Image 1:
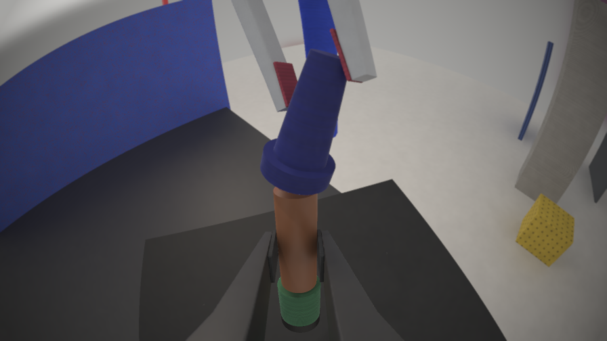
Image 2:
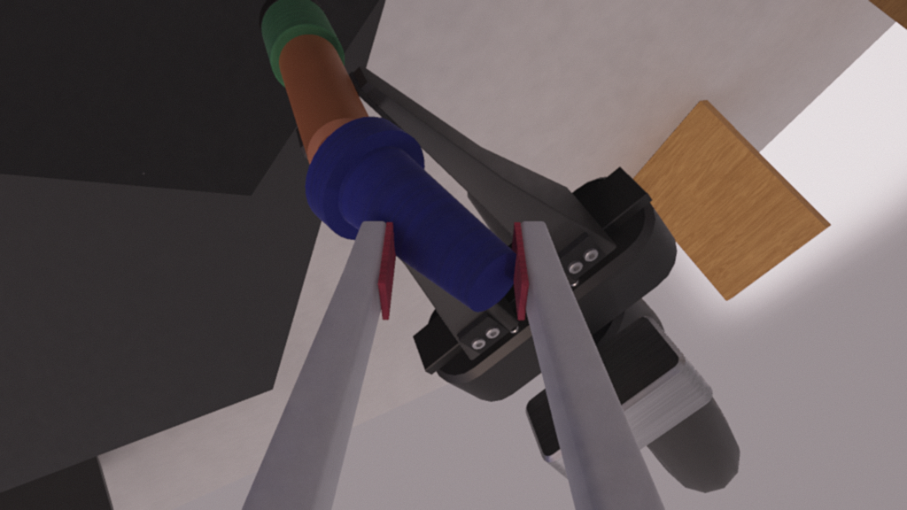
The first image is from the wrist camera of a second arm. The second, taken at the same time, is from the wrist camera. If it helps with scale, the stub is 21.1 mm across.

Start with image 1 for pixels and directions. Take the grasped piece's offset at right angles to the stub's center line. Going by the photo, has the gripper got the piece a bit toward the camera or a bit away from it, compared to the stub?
A bit toward the camera, 2 mm.
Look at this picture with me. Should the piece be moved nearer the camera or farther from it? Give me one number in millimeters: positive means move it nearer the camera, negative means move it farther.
-2 mm
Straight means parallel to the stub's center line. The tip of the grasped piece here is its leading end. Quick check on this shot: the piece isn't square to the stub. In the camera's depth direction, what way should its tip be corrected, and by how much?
Toward the camera, 15°
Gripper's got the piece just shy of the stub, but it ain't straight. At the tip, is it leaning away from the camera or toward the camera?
Away
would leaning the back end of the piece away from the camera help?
yes
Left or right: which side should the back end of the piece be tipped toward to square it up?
Left
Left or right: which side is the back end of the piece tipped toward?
Right
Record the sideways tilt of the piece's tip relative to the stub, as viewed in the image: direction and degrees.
Left, 15°
